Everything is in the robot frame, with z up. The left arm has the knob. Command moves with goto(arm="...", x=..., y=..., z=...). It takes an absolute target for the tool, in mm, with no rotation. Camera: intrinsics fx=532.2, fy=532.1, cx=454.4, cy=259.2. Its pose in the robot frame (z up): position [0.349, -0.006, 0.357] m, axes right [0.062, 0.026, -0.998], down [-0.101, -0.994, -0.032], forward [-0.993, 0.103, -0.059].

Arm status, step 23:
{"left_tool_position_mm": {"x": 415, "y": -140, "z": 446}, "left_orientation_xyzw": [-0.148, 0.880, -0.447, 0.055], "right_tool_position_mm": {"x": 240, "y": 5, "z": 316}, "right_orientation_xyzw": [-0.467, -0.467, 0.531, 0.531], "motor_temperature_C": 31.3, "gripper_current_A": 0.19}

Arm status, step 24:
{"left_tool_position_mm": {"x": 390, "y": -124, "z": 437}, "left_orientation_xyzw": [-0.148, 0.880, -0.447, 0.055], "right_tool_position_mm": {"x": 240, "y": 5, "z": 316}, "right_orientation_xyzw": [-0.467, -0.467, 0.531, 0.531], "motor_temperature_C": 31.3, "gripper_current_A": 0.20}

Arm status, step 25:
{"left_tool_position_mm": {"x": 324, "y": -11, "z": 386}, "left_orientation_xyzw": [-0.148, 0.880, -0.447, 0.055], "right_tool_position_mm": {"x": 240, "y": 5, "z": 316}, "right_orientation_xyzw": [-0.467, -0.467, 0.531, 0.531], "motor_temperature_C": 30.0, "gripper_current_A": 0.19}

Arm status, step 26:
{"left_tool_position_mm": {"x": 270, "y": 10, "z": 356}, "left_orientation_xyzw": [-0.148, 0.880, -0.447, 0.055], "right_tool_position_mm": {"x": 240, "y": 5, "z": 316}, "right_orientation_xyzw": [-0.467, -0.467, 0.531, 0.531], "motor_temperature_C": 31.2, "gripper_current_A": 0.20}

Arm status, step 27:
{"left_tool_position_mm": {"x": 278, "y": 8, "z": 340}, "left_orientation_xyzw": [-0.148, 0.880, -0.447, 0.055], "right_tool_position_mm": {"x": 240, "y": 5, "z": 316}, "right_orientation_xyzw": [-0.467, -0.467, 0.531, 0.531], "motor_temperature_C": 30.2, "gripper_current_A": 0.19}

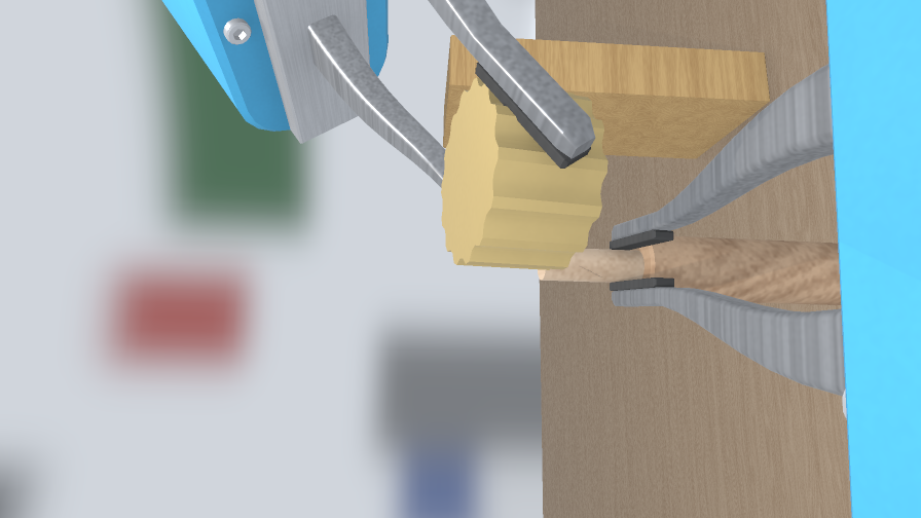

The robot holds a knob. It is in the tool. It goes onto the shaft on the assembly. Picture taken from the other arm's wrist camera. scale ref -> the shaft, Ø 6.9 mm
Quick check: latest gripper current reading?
0.19 A
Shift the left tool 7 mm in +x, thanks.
goto(arm="left", x=285, y=8, z=340)
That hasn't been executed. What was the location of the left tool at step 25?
{"x": 324, "y": -11, "z": 386}
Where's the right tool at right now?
{"x": 240, "y": 5, "z": 316}
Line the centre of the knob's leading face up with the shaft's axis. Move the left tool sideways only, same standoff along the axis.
goto(arm="left", x=245, y=0, z=342)
